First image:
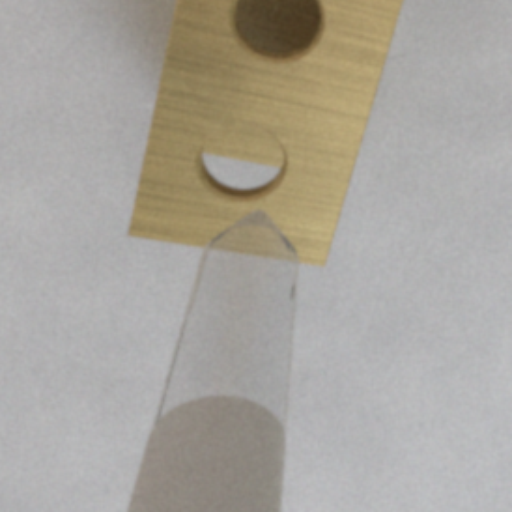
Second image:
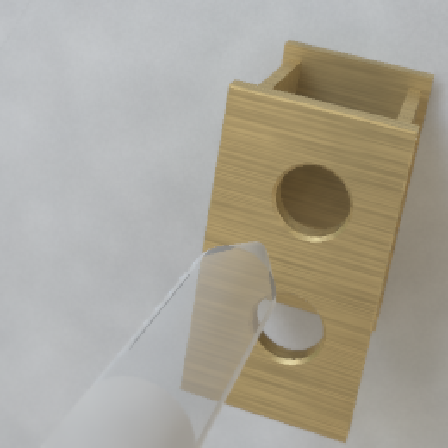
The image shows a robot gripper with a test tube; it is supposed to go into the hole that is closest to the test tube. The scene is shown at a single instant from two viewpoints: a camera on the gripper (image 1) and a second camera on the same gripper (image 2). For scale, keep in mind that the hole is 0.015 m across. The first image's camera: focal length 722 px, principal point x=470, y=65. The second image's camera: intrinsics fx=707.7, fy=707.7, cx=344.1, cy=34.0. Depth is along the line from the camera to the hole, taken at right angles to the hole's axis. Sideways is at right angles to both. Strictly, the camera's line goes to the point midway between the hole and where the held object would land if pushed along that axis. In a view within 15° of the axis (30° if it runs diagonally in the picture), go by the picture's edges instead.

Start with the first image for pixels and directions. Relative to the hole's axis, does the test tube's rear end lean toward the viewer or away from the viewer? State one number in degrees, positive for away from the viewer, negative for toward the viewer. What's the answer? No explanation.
2

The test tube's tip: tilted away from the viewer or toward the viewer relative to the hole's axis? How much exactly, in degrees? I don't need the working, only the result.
Toward, 2°
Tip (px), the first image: x=258, y=219
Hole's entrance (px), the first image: x=242, y=163
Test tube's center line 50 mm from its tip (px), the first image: x=207, y=502
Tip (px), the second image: x=256, y=251
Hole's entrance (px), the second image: x=311, y=203
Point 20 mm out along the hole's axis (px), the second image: x=282, y=253
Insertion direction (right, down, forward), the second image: [0.20, -0.19, 0.96]
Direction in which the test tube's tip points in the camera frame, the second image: [0.18, -0.16, 0.97]
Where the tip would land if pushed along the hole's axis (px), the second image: x=289, y=201
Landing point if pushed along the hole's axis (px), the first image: x=267, y=163
